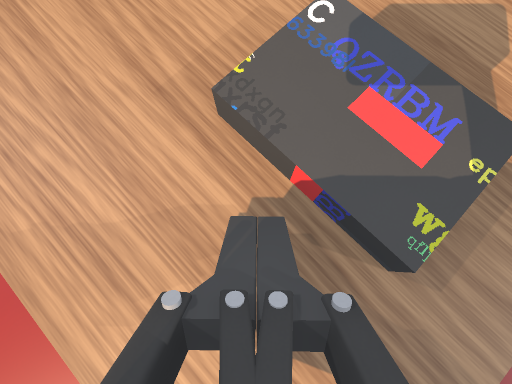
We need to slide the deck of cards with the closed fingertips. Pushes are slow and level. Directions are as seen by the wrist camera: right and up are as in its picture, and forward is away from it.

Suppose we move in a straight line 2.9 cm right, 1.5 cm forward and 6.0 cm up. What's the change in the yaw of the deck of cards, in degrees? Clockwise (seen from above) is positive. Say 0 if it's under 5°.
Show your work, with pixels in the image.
The push goes from (257, 230) to (325, 84).
In the image, it goes mostly up.
The center of mass is at (357, 123).
The push's line passes left of the center of mass.
Pushing up, left of the center of mass, turns it clockwise.
Answer: 34
